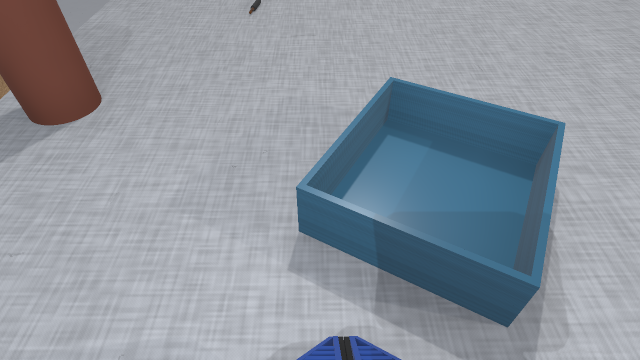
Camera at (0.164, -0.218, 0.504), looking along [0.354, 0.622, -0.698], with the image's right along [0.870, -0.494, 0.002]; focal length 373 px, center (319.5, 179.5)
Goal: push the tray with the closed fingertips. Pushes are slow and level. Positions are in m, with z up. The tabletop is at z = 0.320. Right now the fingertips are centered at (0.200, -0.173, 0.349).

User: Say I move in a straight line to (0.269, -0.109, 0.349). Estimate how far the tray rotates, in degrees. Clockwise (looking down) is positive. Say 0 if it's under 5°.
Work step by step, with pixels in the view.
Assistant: The push goes from (343, 357) to (386, 195).
In the view, it goes mostly up.
The center of mass is at (434, 182). Projected to the push's height, it's at (439, 164).
The push's line passes left of the center of mass.
Pushing up, left of the center of mass, turns it clockwise.
Answer: 10
